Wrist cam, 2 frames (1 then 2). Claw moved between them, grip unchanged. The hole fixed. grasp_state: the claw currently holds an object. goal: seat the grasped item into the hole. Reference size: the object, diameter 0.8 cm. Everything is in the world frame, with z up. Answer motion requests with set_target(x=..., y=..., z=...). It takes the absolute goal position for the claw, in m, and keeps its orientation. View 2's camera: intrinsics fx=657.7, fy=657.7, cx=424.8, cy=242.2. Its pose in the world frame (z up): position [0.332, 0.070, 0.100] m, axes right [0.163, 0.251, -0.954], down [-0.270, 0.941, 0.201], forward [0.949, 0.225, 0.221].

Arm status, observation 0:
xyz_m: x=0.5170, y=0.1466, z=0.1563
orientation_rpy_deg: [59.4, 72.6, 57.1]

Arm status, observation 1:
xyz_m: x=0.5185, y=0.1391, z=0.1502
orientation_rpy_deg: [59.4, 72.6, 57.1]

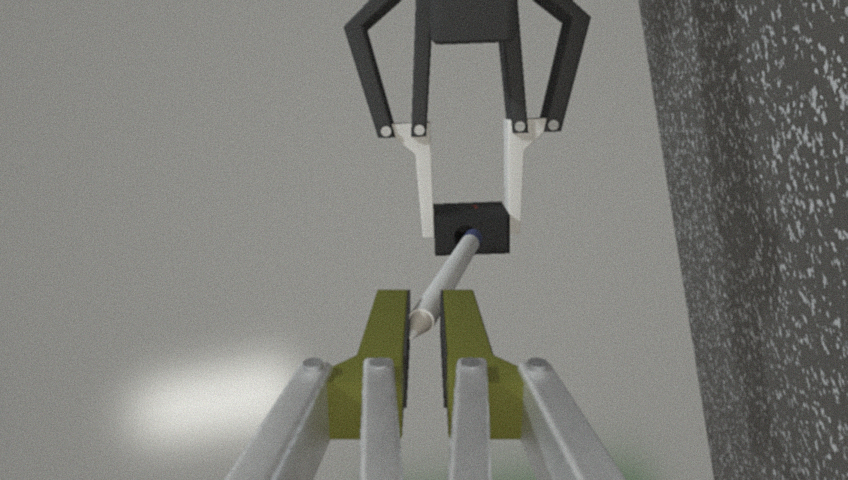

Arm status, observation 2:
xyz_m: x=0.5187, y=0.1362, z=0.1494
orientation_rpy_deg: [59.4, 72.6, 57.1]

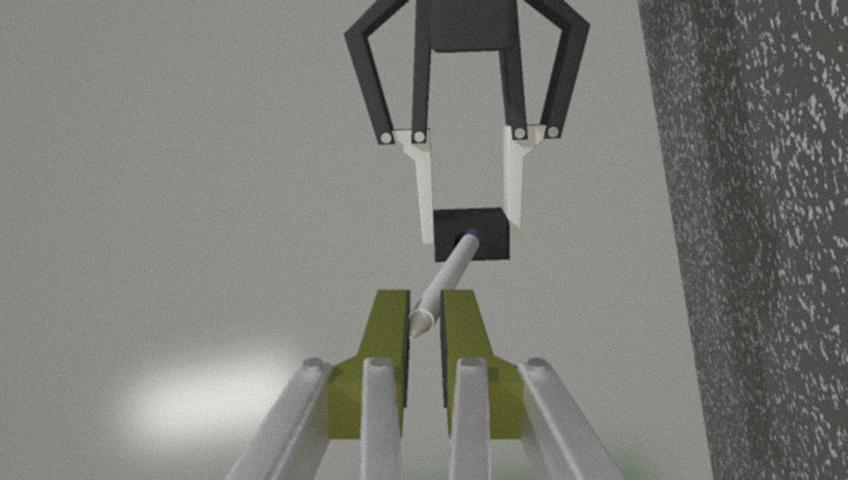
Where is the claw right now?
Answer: x=0.5187, y=0.1362, z=0.1494

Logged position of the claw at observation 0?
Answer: x=0.5170, y=0.1466, z=0.1563

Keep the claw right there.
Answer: set_target(x=0.5187, y=0.1362, z=0.1494)
